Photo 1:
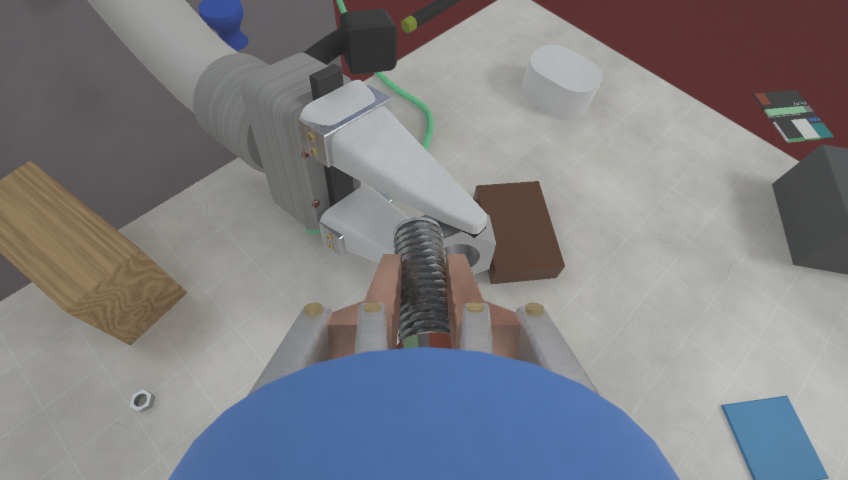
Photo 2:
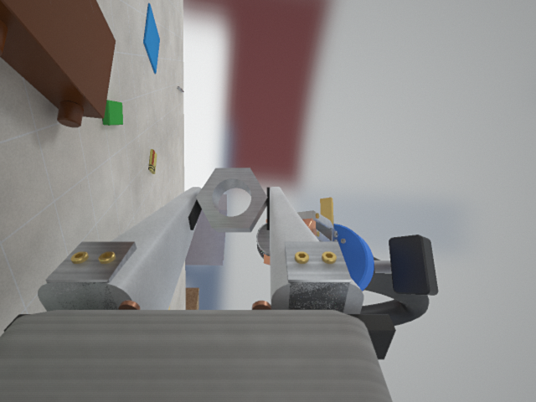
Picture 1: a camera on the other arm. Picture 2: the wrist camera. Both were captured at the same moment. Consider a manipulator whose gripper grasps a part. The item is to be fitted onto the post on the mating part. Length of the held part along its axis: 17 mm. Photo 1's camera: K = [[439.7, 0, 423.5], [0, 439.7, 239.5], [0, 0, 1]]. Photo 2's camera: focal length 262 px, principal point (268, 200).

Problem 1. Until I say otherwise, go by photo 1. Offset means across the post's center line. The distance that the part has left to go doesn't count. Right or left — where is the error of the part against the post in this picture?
Right
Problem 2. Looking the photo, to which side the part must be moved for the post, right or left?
Left
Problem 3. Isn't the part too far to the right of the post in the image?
Yes
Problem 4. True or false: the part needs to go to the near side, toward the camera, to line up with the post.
True
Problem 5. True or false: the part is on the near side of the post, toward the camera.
False
